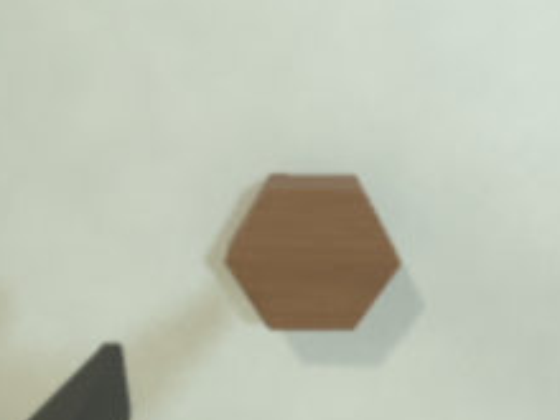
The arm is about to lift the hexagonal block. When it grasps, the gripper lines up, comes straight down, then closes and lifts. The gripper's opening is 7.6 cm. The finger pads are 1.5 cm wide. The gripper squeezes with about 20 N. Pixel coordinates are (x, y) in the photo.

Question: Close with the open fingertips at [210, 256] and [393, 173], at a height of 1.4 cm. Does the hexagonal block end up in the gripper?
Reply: Yes.
